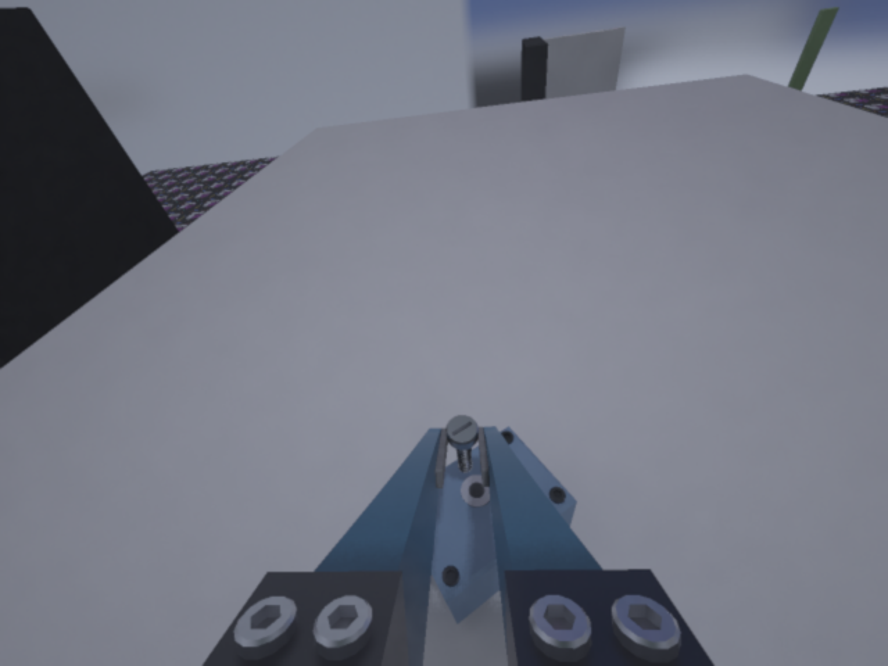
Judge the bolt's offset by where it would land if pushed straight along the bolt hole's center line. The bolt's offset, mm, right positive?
-3 mm
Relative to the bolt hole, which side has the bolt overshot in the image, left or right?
Left
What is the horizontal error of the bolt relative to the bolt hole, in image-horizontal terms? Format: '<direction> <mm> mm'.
left 3 mm
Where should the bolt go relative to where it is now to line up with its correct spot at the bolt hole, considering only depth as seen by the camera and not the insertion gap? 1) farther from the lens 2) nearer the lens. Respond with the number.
2
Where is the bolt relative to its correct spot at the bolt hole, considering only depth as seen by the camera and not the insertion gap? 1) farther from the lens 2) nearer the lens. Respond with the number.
1
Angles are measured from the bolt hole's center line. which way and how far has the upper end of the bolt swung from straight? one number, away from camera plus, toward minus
-5°
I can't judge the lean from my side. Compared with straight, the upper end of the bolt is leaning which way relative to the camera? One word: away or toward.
toward
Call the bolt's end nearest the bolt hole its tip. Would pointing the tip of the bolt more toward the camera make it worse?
No
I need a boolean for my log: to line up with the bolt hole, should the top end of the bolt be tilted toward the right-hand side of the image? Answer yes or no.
no
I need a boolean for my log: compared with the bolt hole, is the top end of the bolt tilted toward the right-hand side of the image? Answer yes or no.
yes
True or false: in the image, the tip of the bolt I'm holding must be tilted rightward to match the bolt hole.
True
